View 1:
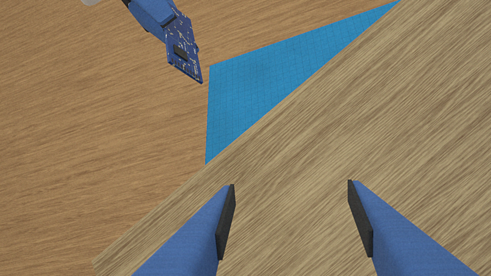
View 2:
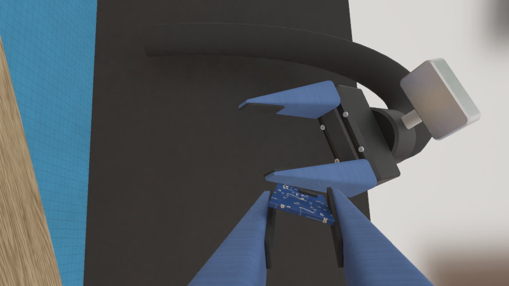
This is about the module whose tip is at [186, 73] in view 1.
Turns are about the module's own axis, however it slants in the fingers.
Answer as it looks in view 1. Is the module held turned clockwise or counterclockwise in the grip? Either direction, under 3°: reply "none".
Counterclockwise

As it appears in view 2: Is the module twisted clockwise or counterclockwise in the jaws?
Clockwise

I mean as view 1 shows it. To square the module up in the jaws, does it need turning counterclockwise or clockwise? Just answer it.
Clockwise
